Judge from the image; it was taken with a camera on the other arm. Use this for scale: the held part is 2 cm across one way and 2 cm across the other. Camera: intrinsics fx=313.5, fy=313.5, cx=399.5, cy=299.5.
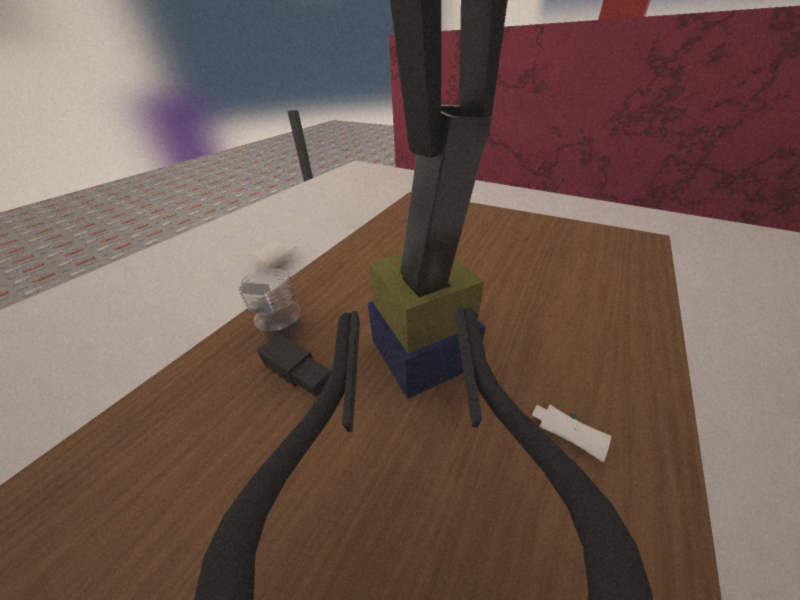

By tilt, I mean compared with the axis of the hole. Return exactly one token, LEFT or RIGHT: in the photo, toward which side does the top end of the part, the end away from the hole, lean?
RIGHT

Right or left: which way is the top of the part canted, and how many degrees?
Right, 9 degrees

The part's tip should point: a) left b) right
b

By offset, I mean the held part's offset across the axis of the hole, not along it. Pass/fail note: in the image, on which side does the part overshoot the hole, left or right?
Left

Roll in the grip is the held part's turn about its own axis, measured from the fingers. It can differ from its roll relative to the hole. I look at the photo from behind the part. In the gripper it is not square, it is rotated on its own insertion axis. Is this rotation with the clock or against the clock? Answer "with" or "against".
with

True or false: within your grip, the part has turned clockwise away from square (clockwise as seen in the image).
True
